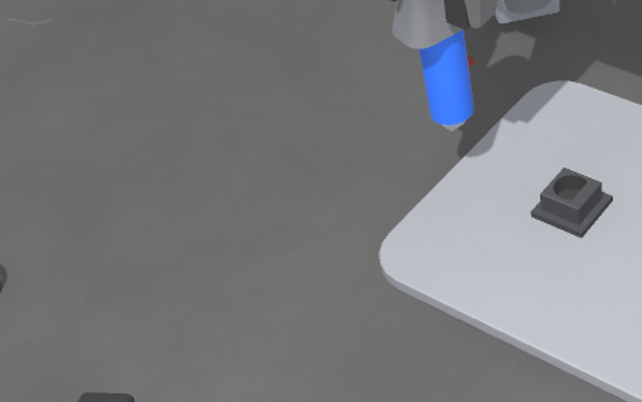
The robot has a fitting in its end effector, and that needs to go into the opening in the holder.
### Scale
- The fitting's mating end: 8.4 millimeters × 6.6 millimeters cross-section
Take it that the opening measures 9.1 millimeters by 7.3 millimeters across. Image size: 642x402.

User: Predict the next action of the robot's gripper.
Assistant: Roll the fitting 17 degrees anticlockwise, as seen from its rear end. Shift the fitting 28.7 mm to the right and 17.7 mm toward the viewer. Then push it straight in.
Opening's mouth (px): [570, 187]
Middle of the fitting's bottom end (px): [454, 125]
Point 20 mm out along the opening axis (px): [568, 128]
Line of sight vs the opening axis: 46 degrees
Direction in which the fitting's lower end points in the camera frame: [0.07, 0.66, 0.75]
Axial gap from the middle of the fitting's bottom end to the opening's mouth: 9.8 mm
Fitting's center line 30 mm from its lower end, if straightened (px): [440, 30]
